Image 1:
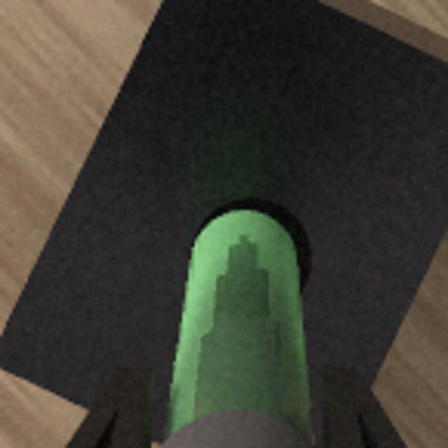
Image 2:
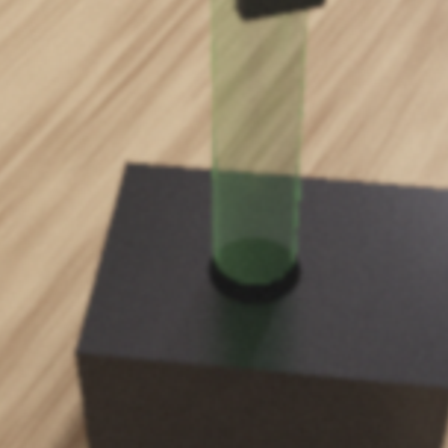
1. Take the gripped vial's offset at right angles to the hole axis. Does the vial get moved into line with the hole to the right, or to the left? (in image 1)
right
